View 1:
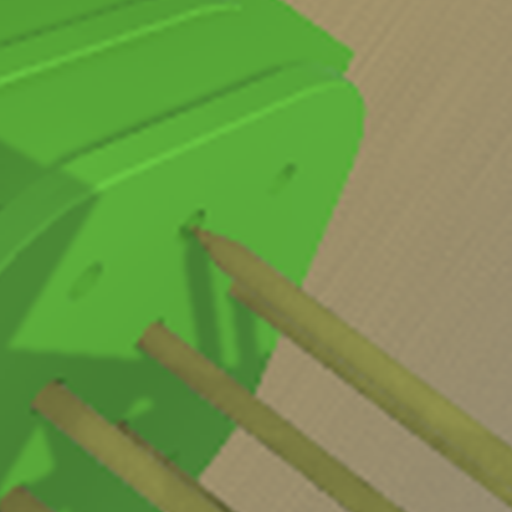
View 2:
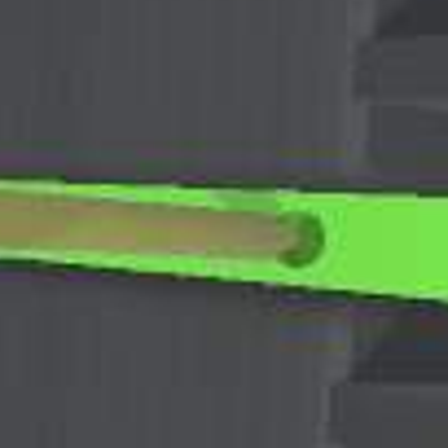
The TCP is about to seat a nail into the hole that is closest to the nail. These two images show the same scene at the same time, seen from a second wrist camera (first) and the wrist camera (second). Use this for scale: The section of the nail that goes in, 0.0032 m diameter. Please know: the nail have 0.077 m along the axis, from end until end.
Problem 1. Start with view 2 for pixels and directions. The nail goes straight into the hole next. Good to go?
Yes. It's lined up and straight, so slide it straight in.
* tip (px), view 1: [192, 227]
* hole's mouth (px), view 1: [191, 226]
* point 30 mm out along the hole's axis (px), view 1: [434, 410]
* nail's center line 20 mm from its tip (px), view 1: [352, 348]
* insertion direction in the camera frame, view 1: [-0.80, -0.56, 0.20]
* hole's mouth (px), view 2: [297, 238]
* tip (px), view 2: [296, 238]
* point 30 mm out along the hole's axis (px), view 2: [68, 223]
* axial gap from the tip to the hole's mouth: 0 mm
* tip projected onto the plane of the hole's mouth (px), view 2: [297, 238]
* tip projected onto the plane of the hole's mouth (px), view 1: [191, 226]

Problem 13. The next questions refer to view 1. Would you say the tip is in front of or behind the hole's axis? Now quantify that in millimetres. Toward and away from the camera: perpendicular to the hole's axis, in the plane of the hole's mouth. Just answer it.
0 mm
